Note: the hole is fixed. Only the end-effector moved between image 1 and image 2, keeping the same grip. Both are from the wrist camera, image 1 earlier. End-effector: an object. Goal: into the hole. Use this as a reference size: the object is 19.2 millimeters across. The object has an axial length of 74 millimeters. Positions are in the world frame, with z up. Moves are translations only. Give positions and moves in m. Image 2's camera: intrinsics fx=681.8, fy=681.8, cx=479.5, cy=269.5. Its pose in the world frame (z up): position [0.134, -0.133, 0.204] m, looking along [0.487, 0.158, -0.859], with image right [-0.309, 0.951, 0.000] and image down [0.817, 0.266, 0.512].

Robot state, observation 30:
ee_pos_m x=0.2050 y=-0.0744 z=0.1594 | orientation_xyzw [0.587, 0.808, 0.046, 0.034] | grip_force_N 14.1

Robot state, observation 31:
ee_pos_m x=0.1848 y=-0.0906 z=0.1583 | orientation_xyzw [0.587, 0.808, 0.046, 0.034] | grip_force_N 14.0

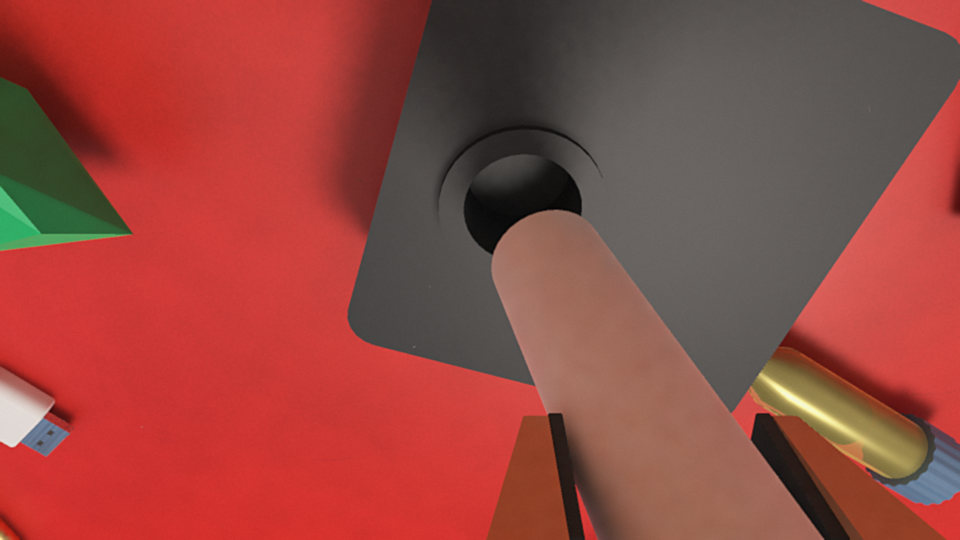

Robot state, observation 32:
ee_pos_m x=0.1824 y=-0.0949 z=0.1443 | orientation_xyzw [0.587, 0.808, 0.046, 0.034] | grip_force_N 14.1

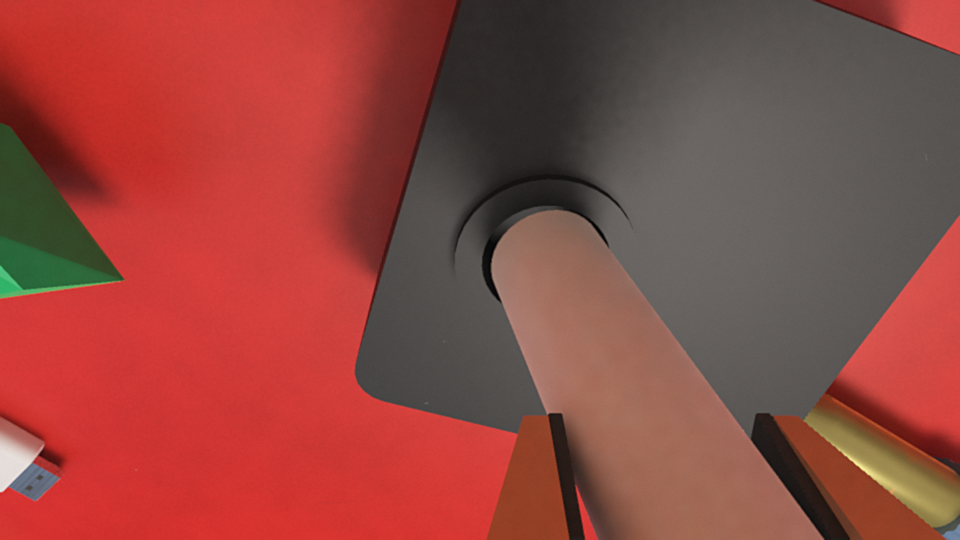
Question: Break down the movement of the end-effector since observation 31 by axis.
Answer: x=-0.0024 y=-0.0043 z=-0.0140
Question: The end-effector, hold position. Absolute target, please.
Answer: x=0.1824 y=-0.0949 z=0.1443
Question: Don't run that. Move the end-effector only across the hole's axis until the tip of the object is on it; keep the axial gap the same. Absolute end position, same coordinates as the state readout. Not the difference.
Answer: x=0.1846 y=-0.0940 z=0.1443
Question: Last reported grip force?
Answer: 14.1 N
